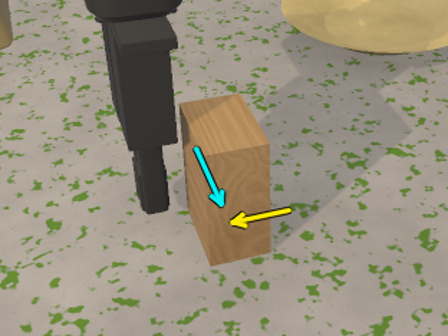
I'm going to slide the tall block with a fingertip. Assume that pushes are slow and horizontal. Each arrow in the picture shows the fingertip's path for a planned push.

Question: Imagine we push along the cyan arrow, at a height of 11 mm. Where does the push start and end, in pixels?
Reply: From (196, 148) to (221, 204)

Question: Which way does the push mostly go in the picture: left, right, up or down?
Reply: down

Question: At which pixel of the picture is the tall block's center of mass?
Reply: (225, 179)

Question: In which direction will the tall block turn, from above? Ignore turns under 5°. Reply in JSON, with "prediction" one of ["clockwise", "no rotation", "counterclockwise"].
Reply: {"prediction": "no rotation"}
